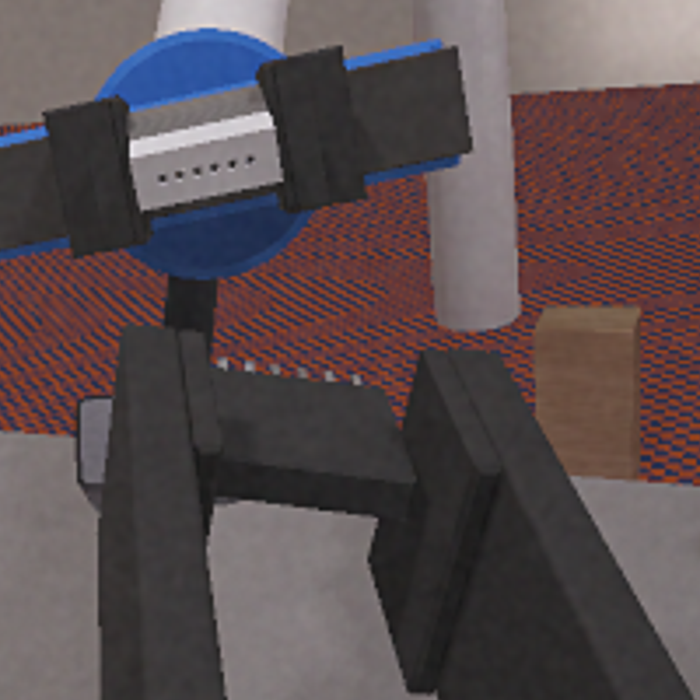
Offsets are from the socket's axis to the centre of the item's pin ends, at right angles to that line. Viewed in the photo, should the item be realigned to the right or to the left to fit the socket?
Left

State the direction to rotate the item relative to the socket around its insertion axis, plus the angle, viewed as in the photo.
counterclockwise, 17.7°

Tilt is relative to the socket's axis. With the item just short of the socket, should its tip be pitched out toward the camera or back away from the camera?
Out toward the camera

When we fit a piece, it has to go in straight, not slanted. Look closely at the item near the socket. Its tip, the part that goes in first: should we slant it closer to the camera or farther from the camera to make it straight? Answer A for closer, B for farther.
A

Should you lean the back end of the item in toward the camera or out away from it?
away

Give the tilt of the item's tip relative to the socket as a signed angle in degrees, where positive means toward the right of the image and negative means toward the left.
+2.1°

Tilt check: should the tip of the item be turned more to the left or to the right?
left

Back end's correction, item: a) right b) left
a

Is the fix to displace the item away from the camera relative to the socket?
Yes

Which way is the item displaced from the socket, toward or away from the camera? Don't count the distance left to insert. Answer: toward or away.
toward

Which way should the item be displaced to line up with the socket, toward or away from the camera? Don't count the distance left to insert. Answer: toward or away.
away
